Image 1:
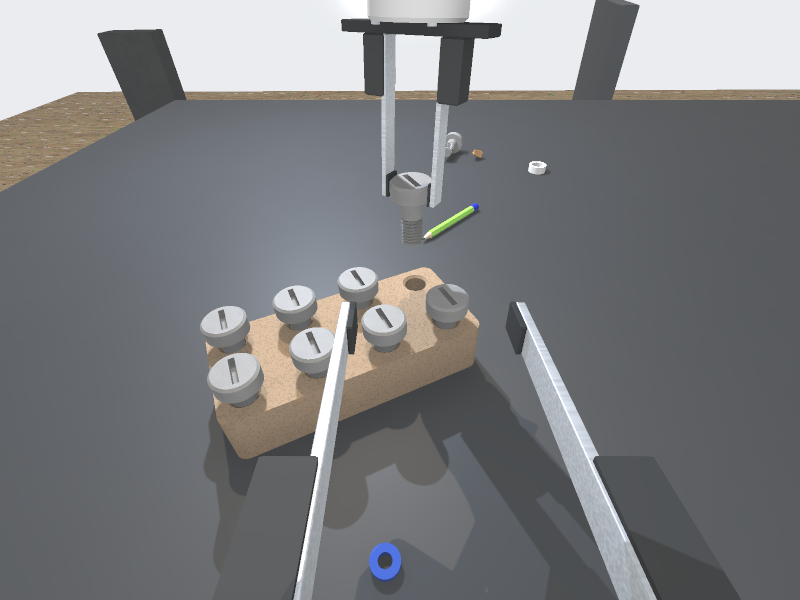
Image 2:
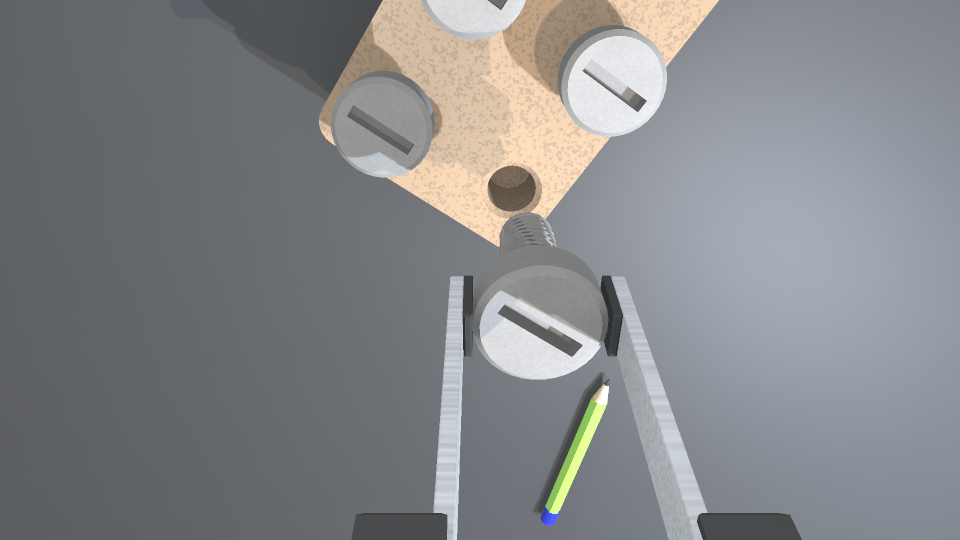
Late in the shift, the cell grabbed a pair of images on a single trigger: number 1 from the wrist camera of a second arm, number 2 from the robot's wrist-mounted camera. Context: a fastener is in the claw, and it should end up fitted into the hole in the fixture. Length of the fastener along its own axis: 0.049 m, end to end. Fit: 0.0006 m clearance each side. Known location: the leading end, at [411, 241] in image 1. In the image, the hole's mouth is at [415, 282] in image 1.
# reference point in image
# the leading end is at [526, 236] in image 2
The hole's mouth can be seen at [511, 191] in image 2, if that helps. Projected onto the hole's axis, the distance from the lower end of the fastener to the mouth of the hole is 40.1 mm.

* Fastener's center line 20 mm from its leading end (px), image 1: [411, 218]
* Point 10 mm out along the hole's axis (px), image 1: [415, 272]
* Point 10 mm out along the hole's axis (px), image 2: [513, 201]
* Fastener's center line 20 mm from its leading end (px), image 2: [531, 268]
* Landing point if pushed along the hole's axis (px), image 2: [518, 188]
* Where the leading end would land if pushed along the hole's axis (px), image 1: [412, 282]
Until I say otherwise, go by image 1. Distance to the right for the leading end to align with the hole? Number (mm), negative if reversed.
2.6
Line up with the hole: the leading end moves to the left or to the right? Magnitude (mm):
Right, 2.6 mm
